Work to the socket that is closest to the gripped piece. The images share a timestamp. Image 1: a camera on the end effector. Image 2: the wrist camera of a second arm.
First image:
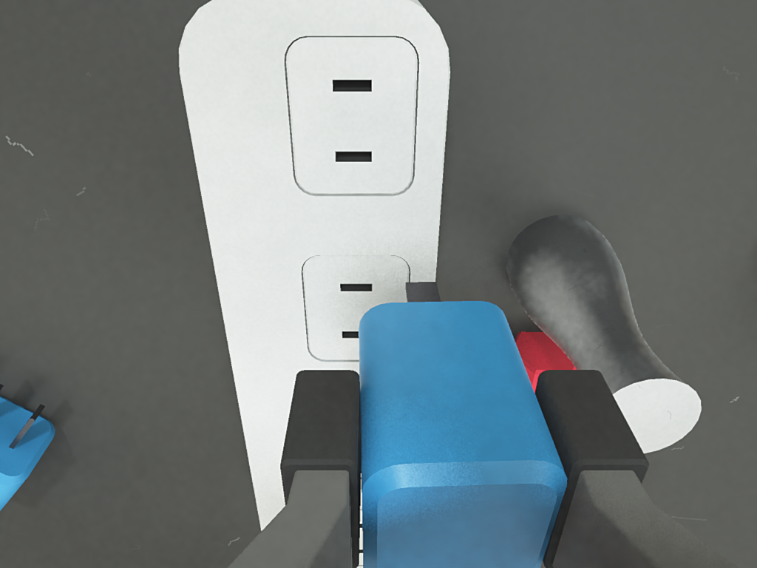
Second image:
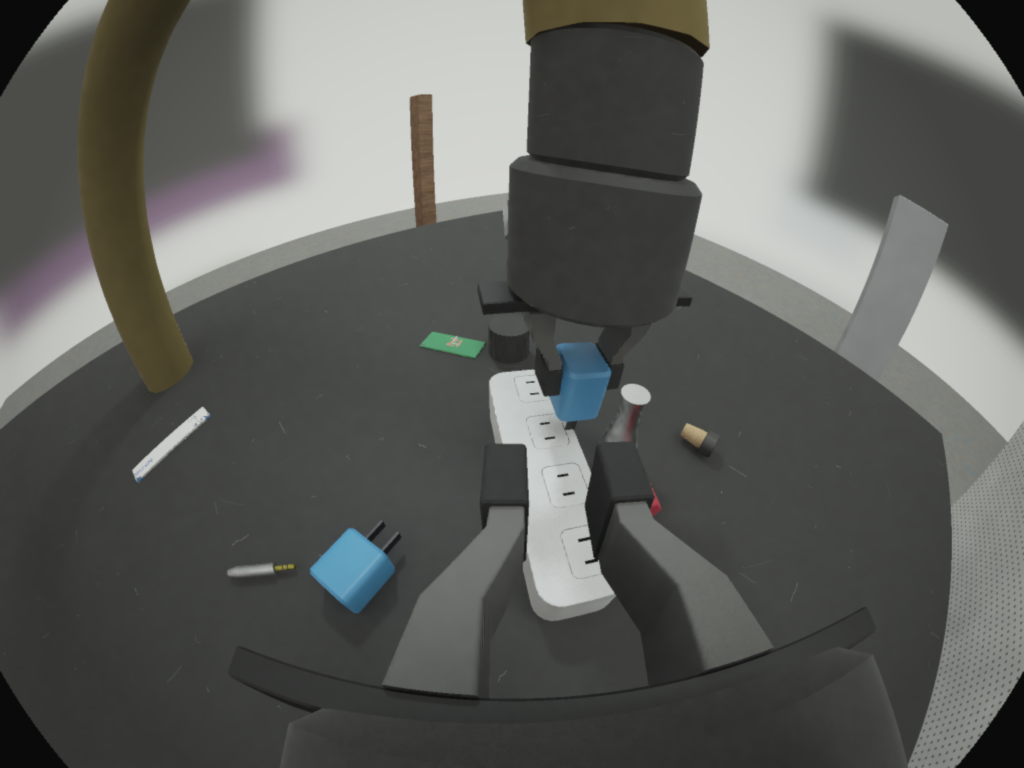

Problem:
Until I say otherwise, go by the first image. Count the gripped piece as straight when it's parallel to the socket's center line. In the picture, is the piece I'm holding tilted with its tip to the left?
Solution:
Yes

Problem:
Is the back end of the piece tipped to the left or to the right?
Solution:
right

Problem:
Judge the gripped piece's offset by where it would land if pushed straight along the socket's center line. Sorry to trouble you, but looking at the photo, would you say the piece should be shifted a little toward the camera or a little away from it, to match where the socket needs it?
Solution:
away

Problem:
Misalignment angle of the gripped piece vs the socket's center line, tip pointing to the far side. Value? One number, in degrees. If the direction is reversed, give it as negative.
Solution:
-3

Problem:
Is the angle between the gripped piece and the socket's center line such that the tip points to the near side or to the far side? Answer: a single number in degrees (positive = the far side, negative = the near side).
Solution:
-3
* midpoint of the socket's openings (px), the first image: (356, 311)
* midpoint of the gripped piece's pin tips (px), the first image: (419, 308)
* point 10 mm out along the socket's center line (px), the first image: (355, 340)
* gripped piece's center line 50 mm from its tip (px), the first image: (457, 529)
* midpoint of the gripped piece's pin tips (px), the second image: (566, 421)
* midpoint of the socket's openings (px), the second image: (547, 430)
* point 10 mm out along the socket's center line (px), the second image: (548, 419)
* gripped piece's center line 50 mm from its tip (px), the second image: (582, 360)
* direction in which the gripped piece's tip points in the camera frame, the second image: [-0.07, 0.74, 0.67]
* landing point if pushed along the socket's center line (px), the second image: (566, 424)
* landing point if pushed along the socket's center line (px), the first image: (418, 301)

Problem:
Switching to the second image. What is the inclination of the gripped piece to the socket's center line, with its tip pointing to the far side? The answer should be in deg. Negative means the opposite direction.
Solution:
1
